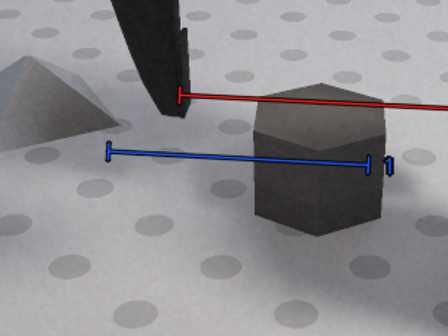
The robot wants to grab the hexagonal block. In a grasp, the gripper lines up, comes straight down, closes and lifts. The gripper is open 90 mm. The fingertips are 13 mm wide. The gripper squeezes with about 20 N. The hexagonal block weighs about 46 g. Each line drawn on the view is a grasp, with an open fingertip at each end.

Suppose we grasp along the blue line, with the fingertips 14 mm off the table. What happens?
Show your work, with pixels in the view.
Open fingertips: (108, 151) and (368, 165)
Way in: a finger hits the hexagonal block at (372, 109).
Answer: A finger hits the hexagonal block on the way in.
